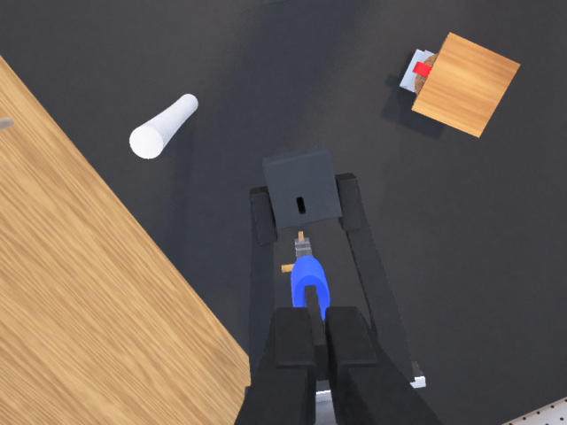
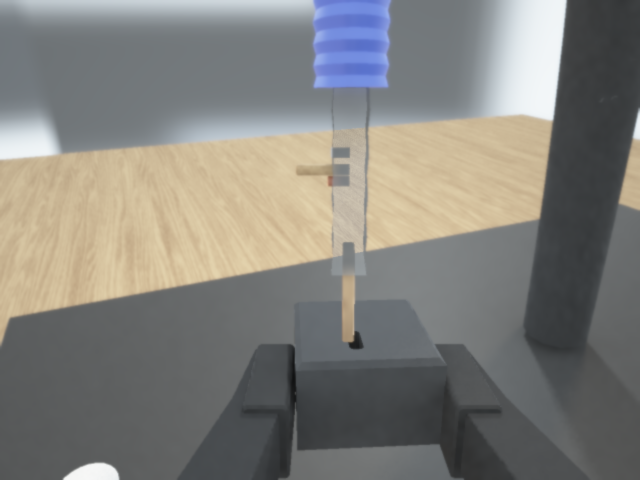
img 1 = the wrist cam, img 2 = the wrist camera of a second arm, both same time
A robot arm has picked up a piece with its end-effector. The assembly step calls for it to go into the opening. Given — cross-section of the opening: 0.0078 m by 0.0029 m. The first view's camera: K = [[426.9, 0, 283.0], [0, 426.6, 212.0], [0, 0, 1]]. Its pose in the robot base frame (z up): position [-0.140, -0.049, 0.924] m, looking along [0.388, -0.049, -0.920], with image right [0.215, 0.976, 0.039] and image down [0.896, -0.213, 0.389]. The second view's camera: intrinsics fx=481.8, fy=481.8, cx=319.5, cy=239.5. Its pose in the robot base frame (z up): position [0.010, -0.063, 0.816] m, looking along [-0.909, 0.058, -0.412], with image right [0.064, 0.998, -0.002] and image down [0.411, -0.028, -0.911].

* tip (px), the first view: (301,238)
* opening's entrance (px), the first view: (301,205)
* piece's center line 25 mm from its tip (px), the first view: (304,262)
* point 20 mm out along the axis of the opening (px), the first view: (304,218)
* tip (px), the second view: (347,332)
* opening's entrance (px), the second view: (354,339)
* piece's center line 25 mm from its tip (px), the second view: (349,193)
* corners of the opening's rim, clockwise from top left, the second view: (345,331), (359,330), (364,349), (349,349)
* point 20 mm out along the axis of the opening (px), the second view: (356,246)
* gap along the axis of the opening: 0.0079 m
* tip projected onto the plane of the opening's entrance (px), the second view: (346,372)
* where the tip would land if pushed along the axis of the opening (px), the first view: (300,233)
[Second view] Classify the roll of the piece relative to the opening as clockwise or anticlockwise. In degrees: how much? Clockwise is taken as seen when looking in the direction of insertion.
6° clockwise
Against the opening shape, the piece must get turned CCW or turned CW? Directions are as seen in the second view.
CCW
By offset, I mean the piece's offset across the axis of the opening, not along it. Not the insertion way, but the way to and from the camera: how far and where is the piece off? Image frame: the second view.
12.2 mm too close to the camera
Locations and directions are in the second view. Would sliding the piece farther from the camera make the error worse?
No
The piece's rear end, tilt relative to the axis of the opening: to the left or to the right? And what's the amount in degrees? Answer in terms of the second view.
0°
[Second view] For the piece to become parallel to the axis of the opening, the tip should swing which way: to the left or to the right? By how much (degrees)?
0°
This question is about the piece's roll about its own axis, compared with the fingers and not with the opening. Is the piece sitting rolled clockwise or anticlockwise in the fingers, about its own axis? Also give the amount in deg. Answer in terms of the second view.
6° anticlockwise
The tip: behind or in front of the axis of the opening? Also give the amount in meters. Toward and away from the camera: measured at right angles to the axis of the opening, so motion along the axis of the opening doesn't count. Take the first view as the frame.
0.0120 m behind
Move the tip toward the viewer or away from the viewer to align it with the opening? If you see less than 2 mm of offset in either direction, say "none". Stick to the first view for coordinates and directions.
toward
